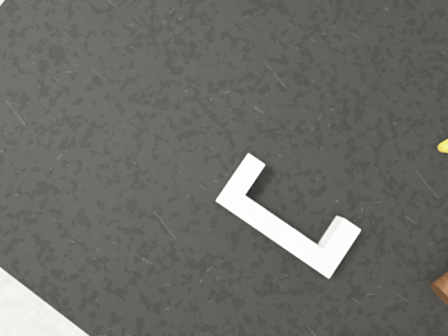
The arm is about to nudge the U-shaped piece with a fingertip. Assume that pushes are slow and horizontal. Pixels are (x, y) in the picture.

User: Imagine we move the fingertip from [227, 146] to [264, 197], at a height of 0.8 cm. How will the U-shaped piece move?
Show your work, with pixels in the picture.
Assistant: In the picture, it goes mostly down.
The center of mass is at [282, 220].
The push's line passes through the center of mass.
Pushing down, through the center of mass, slides it with almost no turn.
Answer: It slides along with almost no turn.
